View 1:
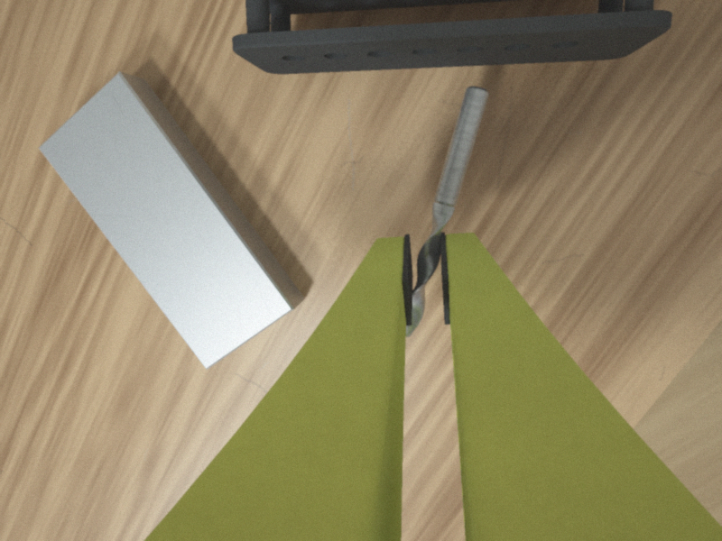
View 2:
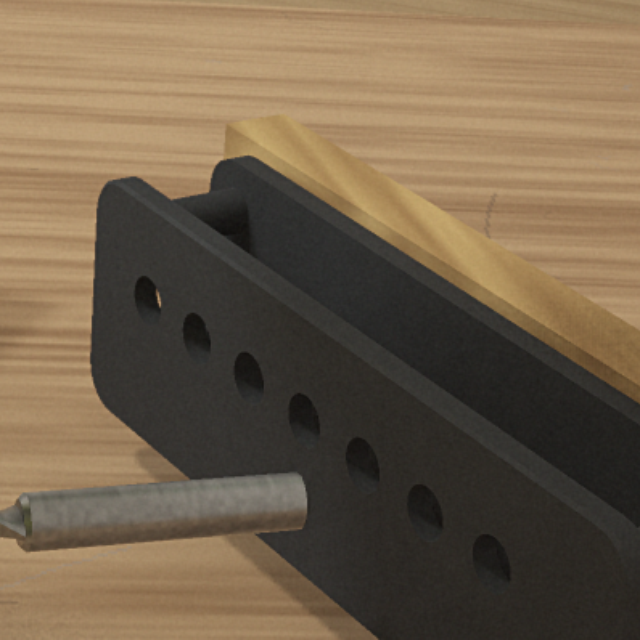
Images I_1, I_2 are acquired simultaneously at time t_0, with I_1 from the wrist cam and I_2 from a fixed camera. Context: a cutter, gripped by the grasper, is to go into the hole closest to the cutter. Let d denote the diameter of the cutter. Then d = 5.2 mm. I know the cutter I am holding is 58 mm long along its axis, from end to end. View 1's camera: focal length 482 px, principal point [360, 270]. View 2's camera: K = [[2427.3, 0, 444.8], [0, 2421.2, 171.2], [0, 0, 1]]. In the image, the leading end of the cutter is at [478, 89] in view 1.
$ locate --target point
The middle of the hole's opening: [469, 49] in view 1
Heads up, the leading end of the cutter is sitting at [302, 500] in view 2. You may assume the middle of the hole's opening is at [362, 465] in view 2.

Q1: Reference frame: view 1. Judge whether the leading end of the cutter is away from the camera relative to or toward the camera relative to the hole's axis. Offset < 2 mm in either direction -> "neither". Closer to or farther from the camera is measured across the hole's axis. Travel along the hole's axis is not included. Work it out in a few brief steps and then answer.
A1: View 1: leading end at [478, 89], hole at [469, 49]
View 2: leading end at [302, 500], hole at [362, 465]
Let g be the gap along the axis, d the offset away from view 1's camera, and s the offset to the right in view 1
s ≈ 2.0 mm
In view 1 it looks 8.0 mm out along the axis: 0.97 g + 0.23 d = 8.0
In view 2 it looks 1.6 mm across the axis (down is positive): 0.86 d + 0.52 s = 1.6
Solving: g = 8.1 mm, d = 0.7 mm
Final answer: neither

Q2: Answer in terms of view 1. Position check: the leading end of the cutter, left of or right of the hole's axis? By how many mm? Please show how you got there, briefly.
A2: Leading end at [478, 89], hole at [469, 49]
Gap along the axis ≈ 8.1 mm
Pushed straight in, it lands at [479, 49]
Its miss has a component of 9.7 px right
Scale that way ≈ 4.78 px/mm
Offset = 9.7 / 4.78 = 2.0 mm
Final answer: Right, 2.0 mm

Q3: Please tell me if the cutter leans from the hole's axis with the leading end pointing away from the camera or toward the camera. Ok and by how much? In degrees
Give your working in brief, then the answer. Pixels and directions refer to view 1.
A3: If it were straight, the cutter would be seen about 81° from end-on
It's seen about 77° from end-on
Its tail end leans 81 - 77 = 4° toward the camera, so its leading end points away from the camera
Final answer: Away, 4°
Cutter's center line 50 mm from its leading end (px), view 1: [415, 303]
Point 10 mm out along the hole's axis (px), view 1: [468, 98]
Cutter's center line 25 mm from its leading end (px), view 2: [30, 521]
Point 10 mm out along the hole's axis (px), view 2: [272, 490]
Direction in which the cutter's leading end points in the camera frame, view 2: [0.92, -0.02, 0.39]
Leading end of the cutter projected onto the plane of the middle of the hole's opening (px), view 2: [375, 479]

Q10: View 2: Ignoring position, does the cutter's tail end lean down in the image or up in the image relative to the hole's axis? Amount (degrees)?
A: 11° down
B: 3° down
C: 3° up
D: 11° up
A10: D

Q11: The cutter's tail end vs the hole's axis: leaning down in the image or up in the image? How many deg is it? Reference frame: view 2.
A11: Up, 11°
